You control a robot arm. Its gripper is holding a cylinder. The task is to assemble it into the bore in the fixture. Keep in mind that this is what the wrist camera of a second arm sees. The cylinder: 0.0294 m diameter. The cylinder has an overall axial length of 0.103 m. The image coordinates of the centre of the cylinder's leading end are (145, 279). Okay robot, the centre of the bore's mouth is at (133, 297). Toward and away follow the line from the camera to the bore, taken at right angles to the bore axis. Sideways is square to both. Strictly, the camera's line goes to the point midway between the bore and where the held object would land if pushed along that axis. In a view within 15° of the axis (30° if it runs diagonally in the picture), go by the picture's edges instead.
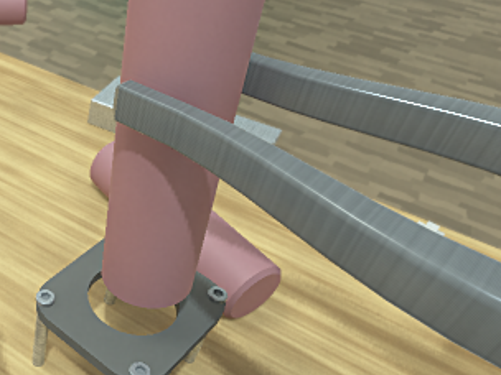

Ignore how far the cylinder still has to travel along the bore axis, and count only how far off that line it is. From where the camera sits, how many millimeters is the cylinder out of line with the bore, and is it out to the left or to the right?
2 mm, to the right

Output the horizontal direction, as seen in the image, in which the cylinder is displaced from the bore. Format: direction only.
right

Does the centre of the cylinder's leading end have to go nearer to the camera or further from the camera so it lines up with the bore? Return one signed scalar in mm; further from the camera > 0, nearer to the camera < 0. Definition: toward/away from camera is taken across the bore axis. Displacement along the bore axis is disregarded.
2

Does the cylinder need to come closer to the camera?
No.

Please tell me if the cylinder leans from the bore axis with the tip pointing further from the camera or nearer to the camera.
Nearer

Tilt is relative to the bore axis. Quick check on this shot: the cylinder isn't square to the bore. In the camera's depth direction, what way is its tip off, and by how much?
Toward the camera, 2°

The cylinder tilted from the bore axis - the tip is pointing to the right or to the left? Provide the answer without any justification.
Right

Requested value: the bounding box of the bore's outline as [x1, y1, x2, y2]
[87, 264, 179, 335]

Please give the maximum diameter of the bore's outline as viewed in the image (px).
93

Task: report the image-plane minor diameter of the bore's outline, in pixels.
68

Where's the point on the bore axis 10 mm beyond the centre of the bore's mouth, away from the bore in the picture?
(138, 279)

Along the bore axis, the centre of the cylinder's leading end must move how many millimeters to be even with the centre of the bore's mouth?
13 mm

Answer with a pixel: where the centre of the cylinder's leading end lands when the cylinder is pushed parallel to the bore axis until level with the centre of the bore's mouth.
(138, 303)

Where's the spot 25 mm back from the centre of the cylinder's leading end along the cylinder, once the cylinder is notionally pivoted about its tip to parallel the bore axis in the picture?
(162, 224)
